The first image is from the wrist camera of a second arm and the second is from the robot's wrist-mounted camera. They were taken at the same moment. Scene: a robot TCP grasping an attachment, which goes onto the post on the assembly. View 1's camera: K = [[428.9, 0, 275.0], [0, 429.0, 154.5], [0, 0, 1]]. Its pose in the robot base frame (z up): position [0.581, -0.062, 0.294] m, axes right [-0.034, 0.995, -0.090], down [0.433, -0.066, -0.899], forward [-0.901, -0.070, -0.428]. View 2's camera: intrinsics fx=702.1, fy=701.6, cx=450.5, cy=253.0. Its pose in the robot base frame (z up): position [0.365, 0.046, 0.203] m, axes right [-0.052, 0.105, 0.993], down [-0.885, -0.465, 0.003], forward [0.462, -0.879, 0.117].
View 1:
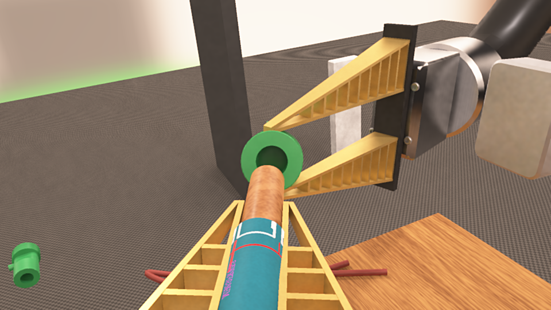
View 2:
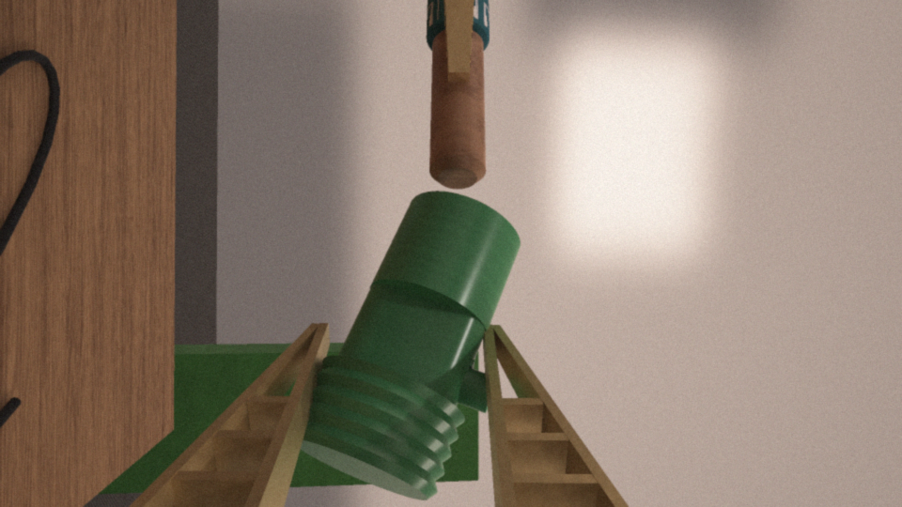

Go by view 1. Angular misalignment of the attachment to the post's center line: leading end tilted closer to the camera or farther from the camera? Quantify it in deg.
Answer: Closer, 21 degrees

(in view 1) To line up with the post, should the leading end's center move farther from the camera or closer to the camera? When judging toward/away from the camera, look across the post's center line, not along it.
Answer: Farther

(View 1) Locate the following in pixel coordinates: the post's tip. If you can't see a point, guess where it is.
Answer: (267, 178)

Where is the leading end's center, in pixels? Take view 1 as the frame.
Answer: (271, 161)

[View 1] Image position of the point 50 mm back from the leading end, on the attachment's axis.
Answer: (274, 157)

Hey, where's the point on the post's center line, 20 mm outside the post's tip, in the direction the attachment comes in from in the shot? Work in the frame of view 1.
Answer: (270, 157)

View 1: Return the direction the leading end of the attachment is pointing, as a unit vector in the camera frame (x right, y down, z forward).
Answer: [-0.01, 0.03, -1.00]

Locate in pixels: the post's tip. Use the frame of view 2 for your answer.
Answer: (457, 178)

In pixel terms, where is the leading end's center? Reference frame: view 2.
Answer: (464, 226)

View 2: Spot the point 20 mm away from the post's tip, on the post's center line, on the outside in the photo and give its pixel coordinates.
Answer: (457, 263)

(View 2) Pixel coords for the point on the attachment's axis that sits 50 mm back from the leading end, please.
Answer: (361, 463)

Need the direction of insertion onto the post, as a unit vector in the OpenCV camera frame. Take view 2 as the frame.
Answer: [0.01, -0.88, 0.47]

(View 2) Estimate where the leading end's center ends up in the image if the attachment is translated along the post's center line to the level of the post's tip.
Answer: (464, 176)

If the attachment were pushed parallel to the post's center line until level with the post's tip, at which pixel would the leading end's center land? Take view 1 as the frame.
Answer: (270, 174)
